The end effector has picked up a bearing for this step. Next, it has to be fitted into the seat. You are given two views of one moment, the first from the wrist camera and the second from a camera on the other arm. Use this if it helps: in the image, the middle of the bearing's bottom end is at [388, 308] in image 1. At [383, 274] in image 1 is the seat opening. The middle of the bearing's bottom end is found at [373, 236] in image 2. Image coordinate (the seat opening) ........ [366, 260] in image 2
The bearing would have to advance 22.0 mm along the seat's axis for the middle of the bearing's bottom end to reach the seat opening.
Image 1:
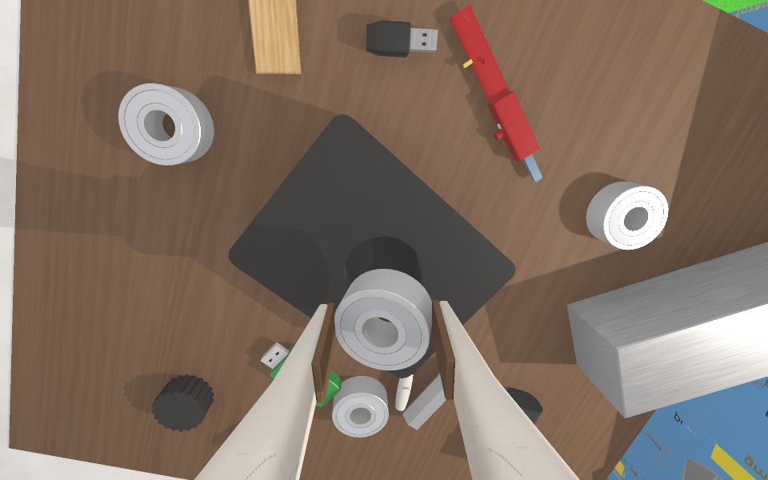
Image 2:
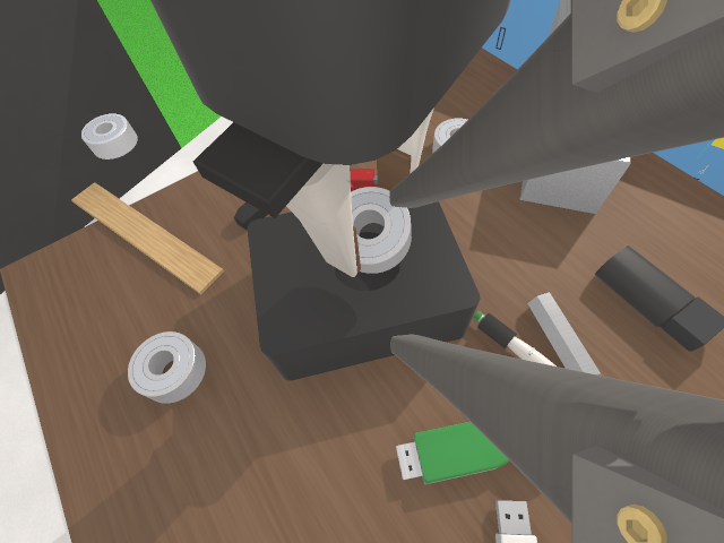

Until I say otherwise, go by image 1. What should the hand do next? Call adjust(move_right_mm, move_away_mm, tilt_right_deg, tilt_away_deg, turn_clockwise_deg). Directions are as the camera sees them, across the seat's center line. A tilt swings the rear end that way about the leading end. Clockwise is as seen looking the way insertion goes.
adjust(-0.2, -4.3, 16, -3, 0)
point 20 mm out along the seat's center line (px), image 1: [386, 295]
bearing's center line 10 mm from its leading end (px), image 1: [382, 324]
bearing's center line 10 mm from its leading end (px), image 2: [370, 228]
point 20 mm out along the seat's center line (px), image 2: [364, 236]
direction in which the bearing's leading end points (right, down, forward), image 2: [0.13, 0.25, 0.96]
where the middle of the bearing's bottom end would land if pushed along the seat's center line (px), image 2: [374, 263]
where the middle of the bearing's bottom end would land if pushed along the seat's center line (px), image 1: [384, 282]

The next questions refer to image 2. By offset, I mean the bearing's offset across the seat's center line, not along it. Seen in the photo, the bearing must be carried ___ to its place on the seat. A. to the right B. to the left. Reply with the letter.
B

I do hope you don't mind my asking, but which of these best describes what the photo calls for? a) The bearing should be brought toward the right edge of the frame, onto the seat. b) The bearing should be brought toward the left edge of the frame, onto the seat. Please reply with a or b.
b
